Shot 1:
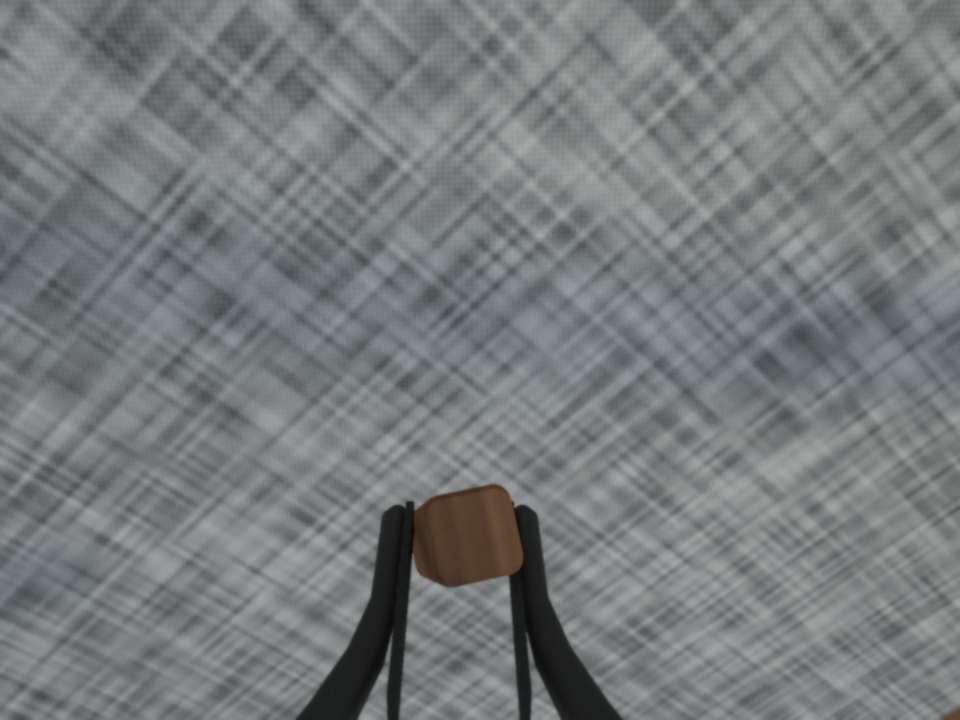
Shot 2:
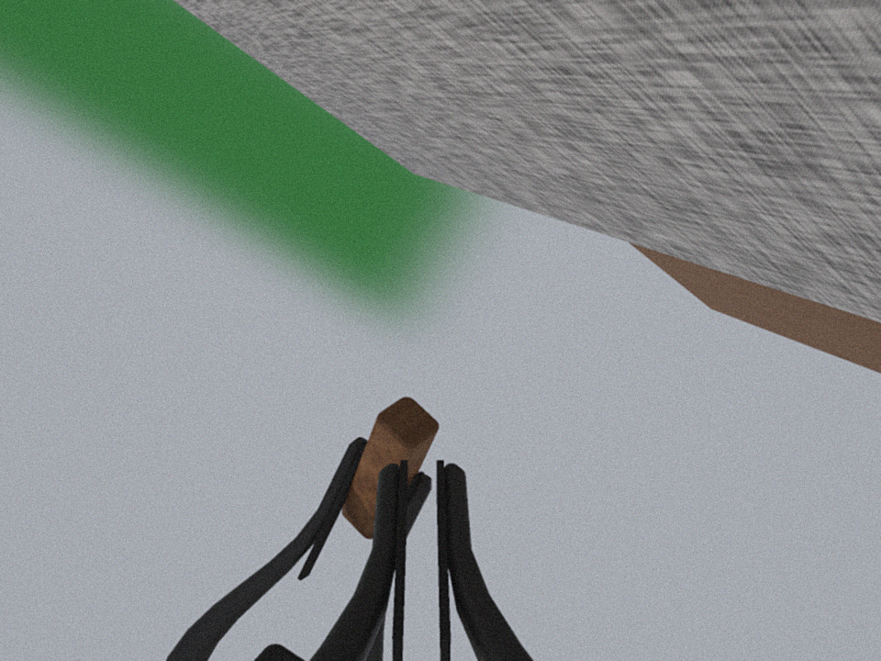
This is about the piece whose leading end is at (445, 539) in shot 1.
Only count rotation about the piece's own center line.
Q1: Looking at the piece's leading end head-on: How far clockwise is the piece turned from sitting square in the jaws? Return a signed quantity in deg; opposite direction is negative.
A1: 12

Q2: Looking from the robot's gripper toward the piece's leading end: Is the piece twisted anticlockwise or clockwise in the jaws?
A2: Anticlockwise
